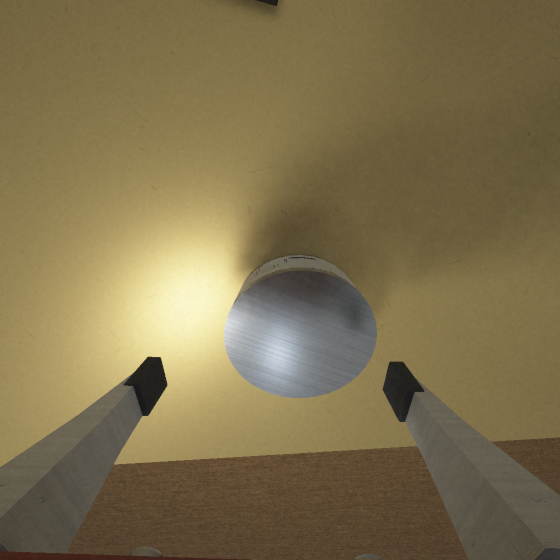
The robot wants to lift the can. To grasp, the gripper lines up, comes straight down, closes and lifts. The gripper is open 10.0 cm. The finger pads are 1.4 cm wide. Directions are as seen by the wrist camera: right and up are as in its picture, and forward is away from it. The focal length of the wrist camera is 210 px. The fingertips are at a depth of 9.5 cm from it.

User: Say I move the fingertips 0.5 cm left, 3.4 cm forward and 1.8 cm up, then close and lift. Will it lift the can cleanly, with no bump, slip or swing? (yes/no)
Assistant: no

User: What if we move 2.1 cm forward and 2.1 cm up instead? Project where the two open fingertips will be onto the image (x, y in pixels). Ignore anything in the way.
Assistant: (185, 317) and (366, 320)
